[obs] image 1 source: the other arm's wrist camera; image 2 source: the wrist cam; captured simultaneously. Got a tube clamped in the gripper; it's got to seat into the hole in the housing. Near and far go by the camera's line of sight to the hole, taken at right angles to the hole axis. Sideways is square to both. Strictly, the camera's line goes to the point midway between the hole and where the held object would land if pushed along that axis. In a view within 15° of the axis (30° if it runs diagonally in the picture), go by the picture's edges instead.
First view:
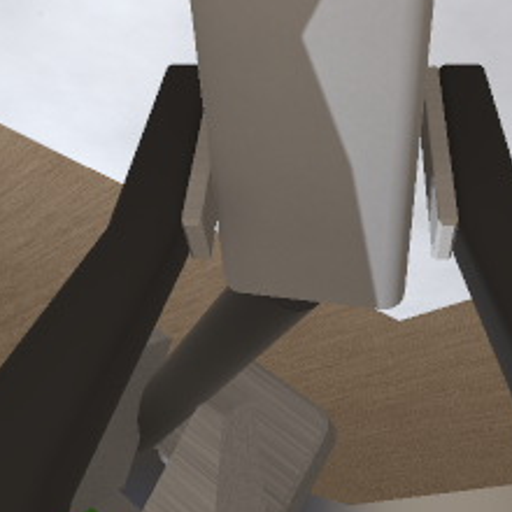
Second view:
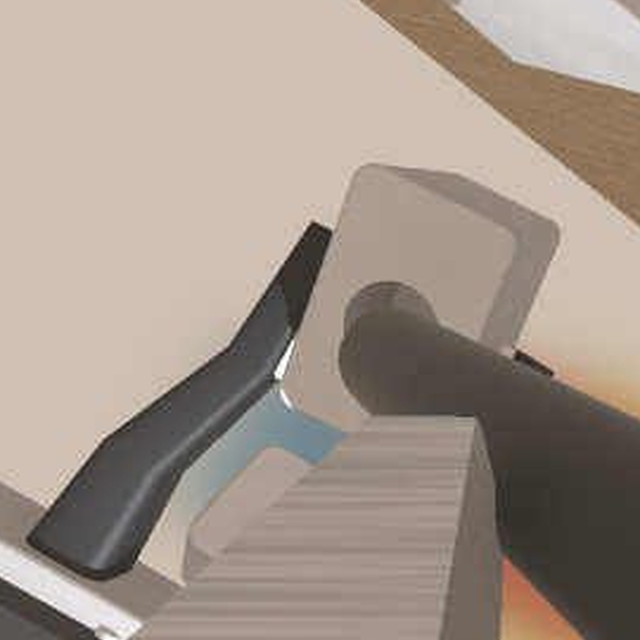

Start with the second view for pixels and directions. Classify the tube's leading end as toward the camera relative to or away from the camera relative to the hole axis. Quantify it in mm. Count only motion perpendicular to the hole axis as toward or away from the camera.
Toward, 4.5 mm
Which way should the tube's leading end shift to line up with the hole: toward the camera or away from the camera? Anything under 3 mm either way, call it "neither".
Away
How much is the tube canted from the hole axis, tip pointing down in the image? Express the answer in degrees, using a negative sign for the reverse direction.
-11
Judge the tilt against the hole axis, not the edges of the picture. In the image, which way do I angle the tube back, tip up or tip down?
Tip down
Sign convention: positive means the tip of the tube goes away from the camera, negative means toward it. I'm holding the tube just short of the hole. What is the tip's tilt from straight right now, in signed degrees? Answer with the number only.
25
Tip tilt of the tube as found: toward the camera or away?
As found, the tip is tilted 25° away from the camera.
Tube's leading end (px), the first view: [294, 268]
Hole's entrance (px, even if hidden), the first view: [327, 199]
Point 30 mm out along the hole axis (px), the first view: [327, 313]
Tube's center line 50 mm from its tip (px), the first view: [216, 349]
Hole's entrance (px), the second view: [391, 330]
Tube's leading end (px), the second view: [393, 361]
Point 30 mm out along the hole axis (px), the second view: [322, 358]
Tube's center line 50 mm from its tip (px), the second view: [498, 437]
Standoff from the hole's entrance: 19.5 mm
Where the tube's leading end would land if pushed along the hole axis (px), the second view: [429, 342]
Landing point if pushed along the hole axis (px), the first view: [291, 191]
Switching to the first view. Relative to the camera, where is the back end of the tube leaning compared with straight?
Away from the camera
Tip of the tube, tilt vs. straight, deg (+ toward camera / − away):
16°
